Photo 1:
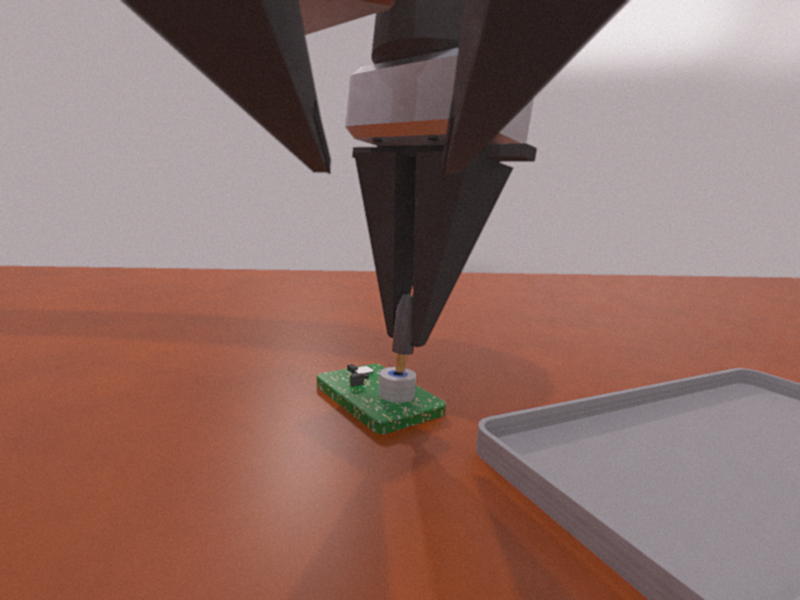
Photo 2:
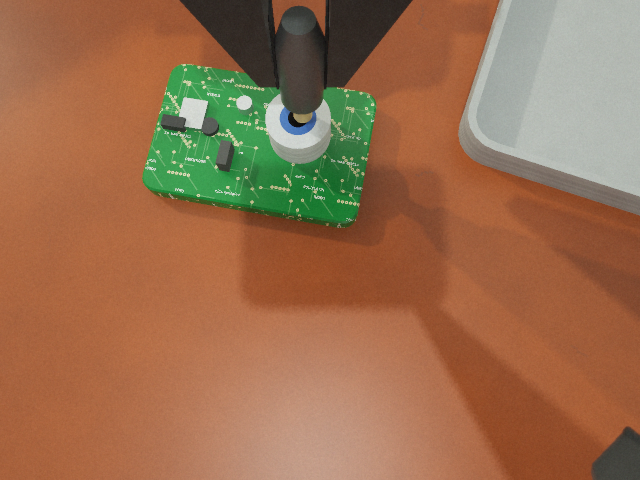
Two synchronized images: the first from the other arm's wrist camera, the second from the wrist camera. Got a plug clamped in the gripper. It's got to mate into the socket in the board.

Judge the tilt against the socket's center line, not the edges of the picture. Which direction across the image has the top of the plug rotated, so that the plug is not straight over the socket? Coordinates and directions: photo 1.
Right
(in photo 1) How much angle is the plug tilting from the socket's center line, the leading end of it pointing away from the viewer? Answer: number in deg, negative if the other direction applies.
-2
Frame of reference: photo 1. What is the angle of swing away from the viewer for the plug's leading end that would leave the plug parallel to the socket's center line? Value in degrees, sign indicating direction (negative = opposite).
2
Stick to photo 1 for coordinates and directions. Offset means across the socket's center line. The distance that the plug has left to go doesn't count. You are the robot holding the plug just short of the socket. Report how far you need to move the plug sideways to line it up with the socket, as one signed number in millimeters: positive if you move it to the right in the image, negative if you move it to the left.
-0.9 mm
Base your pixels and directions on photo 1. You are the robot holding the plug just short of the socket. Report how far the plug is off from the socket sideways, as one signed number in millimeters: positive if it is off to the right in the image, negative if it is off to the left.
+0.9 mm
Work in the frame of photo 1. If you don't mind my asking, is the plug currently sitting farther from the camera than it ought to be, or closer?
closer
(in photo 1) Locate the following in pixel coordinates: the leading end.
(399, 371)
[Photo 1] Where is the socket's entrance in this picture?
(398, 373)
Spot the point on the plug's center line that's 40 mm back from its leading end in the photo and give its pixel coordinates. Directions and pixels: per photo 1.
(409, 297)
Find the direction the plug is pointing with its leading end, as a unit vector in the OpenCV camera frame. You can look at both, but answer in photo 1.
[-0.13, 0.98, 0.17]
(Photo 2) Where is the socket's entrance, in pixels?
(298, 118)
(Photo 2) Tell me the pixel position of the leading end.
(302, 116)
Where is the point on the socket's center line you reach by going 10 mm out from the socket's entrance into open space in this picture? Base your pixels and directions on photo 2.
(296, 101)
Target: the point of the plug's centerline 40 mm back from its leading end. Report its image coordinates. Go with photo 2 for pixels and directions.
(298, 23)
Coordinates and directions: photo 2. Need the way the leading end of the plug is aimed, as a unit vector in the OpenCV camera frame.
[0.00, 0.29, 0.96]
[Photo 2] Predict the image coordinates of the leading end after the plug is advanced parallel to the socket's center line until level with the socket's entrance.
(303, 119)
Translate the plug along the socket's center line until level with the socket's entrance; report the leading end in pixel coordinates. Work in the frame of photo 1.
(399, 374)
